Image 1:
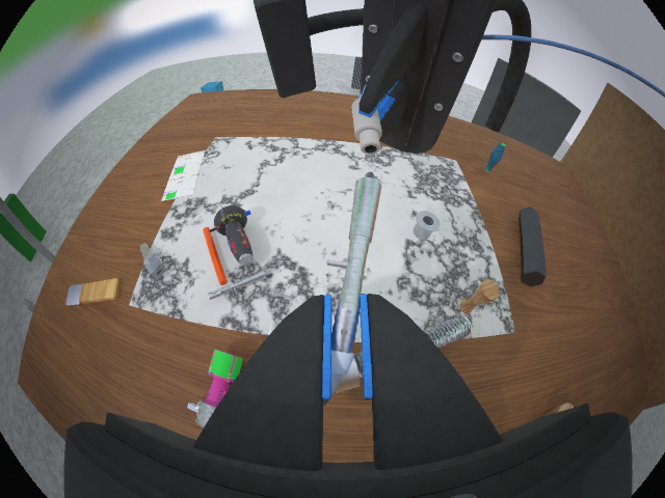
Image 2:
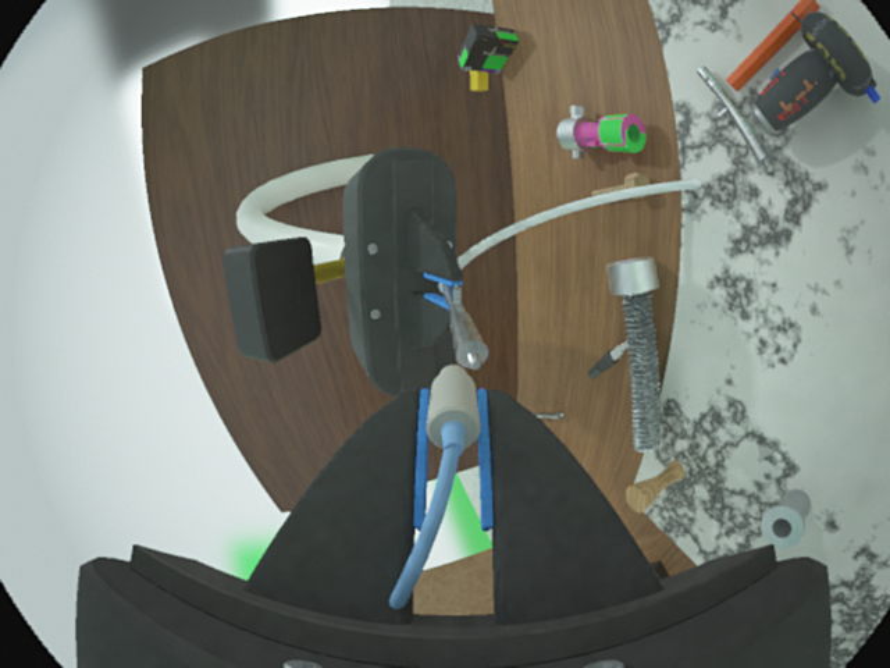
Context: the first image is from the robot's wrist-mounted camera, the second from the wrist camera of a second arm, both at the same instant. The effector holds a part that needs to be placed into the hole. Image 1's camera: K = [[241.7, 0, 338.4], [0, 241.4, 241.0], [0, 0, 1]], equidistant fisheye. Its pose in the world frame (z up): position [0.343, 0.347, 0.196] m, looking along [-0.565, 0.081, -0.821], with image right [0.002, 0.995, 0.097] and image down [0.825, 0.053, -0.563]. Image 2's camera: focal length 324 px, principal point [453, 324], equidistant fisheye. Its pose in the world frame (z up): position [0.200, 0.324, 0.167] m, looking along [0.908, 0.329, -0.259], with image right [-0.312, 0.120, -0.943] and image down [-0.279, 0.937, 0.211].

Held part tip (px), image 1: [370, 174]
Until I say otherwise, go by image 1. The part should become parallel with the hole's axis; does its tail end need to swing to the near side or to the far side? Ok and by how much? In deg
Far side, 10 degrees
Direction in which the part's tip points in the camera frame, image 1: [0.18, -0.90, 0.40]
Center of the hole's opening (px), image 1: [370, 149]
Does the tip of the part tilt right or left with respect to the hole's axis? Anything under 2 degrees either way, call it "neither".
Right
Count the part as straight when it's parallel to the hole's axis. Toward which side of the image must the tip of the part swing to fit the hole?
Left
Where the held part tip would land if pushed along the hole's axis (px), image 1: [368, 159]
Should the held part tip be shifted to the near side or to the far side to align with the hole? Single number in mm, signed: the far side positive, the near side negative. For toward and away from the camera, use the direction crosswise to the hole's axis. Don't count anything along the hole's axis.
-6
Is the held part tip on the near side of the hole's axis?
No
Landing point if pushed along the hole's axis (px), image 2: [477, 375]
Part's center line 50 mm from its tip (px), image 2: [451, 294]
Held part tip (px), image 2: [475, 365]
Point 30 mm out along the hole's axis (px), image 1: [380, 228]
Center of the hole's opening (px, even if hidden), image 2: [453, 377]
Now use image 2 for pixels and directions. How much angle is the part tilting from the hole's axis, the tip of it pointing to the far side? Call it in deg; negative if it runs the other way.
13
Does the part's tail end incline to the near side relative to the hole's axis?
Yes
